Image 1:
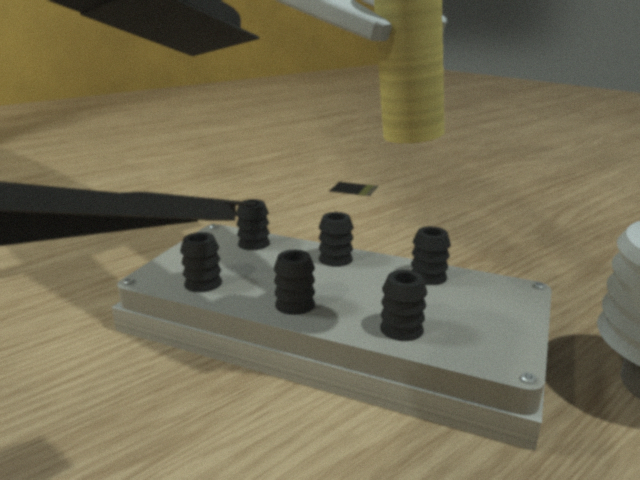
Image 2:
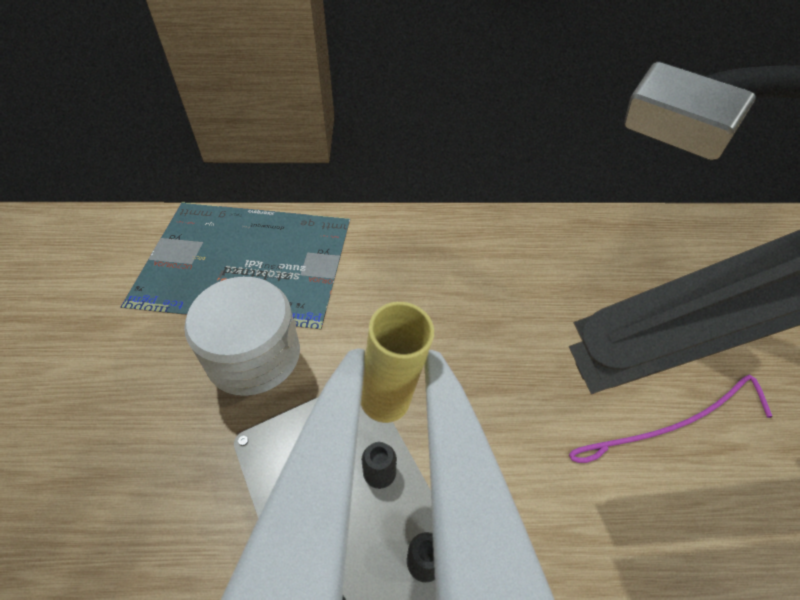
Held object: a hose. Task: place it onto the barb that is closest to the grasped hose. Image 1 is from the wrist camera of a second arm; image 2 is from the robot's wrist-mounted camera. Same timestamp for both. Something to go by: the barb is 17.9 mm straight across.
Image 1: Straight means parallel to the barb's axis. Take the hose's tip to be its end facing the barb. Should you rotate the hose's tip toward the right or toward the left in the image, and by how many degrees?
Toward the left, 6.5°
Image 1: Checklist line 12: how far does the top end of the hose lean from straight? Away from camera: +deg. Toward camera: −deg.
-2.2°
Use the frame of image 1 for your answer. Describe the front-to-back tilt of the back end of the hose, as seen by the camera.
Leaning toward the camera
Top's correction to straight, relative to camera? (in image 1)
2.2° away from the camera.
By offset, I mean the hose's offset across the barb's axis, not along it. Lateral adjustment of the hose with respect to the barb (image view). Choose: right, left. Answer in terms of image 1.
Right
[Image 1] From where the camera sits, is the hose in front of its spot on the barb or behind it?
in front
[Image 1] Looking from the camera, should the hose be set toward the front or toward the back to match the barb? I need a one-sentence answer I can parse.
It should be set toward the back.
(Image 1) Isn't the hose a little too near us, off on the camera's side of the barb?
Yes
